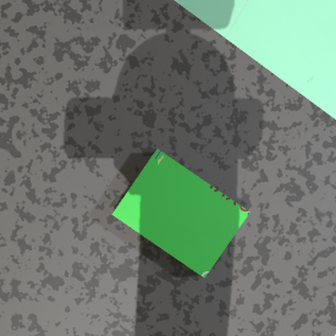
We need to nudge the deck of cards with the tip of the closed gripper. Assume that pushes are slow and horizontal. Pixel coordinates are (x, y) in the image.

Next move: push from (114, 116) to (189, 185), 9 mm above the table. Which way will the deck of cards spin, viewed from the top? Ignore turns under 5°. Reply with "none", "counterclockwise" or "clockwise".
clockwise
